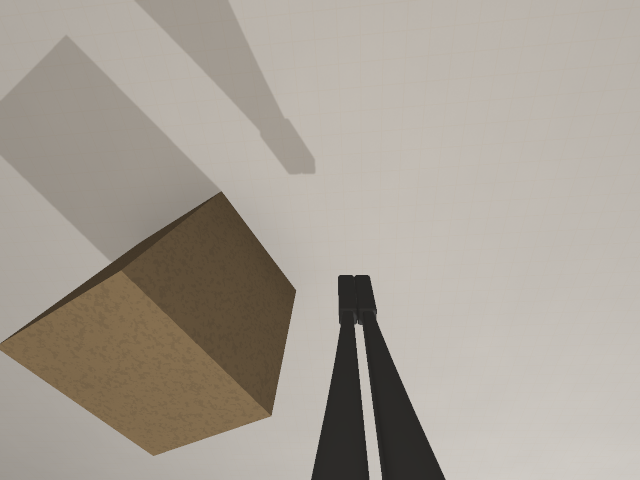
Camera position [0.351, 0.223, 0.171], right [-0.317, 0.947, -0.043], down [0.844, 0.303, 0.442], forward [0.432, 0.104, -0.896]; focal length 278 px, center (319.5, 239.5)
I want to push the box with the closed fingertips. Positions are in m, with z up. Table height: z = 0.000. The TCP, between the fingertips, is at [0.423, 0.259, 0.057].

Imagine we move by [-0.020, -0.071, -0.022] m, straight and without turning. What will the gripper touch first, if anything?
Nothing

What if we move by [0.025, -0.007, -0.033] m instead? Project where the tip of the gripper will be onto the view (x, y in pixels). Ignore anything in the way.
[324, 278]

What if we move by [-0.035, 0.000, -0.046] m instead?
[371, 189]
